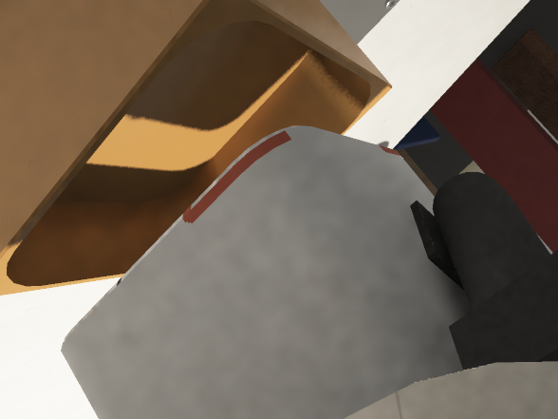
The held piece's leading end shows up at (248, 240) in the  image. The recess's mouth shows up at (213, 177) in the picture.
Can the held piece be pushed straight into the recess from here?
Yes. It's lined up and straight, so push it straight in.

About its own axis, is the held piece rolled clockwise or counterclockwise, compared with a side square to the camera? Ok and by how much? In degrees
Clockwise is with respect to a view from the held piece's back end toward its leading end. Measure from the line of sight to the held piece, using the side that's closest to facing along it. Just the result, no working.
28° counterclockwise
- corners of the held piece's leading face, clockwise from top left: (274, 118), (401, 152), (234, 301), (44, 356)
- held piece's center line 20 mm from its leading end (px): (314, 335)
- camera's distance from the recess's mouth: 10.5 cm
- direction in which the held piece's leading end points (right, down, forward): [-0.57, -0.78, 0.24]
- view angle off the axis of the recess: 66°

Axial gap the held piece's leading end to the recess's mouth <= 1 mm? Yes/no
no
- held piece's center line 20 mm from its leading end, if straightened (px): (313, 335)
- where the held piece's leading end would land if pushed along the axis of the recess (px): (204, 177)
